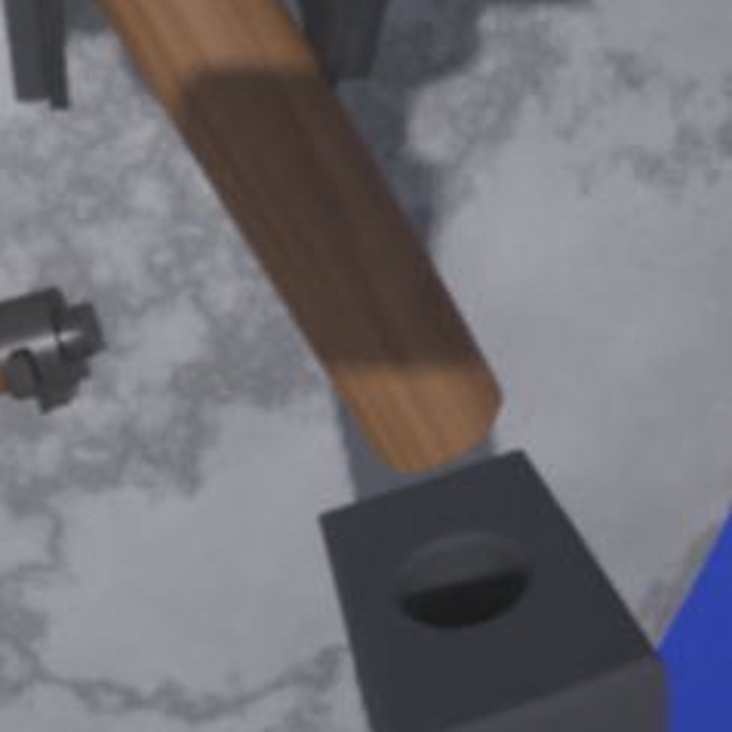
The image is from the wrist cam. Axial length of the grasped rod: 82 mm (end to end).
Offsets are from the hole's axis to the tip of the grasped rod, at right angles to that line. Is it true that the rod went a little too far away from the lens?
No
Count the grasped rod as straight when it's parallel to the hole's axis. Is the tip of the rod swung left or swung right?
It's swung right.
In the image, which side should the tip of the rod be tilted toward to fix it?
Left
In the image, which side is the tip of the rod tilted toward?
Right
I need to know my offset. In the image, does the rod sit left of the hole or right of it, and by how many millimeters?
Right of it, 0.9 mm
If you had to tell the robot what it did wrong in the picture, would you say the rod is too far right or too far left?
I'd say it's too far right.
